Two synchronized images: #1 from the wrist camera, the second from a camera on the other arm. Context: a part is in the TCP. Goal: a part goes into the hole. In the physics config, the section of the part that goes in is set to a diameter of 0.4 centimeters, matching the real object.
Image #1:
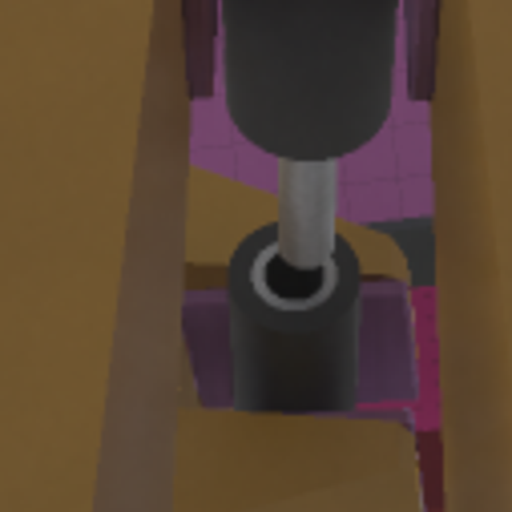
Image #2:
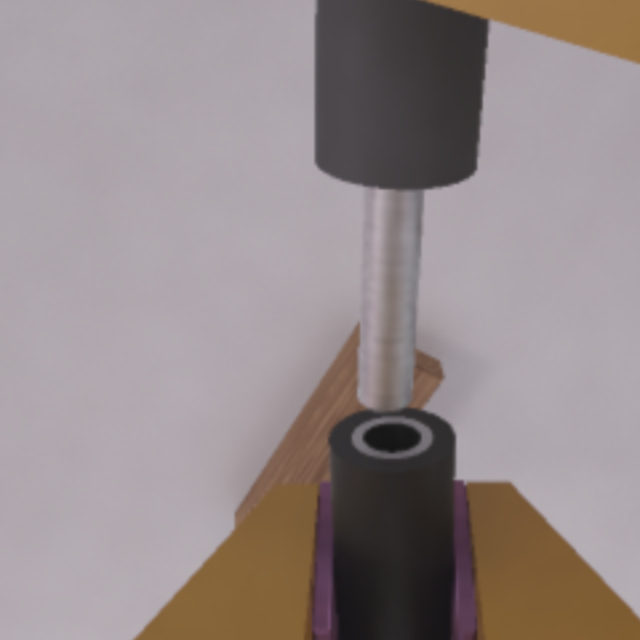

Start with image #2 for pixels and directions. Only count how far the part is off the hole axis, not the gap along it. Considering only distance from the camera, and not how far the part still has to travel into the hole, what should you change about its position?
Move it closer to the camera

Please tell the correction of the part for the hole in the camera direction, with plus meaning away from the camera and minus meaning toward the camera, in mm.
-0.8 mm

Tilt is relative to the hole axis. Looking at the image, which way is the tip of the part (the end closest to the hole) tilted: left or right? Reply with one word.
left

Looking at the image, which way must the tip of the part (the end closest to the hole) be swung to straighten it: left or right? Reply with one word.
right
